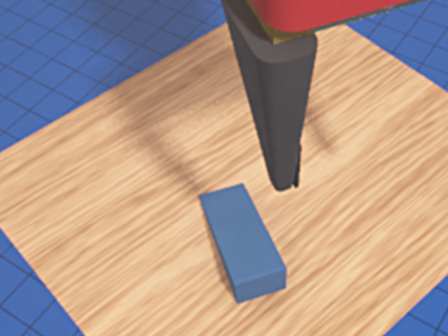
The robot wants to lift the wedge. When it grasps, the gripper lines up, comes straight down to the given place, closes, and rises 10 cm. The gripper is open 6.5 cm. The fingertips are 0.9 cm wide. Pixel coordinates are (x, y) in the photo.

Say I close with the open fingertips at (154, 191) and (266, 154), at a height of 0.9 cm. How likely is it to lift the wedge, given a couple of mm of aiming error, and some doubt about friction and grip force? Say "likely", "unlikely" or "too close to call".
unlikely
